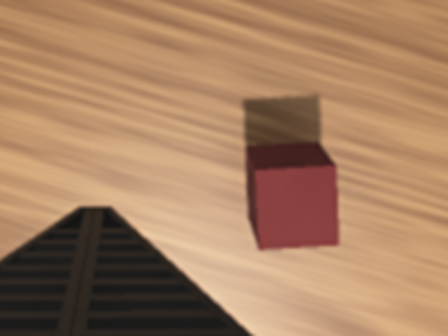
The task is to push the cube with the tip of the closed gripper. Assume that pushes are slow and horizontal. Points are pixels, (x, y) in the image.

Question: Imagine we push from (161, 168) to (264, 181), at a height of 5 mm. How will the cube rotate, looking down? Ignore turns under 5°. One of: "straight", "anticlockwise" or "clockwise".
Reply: straight
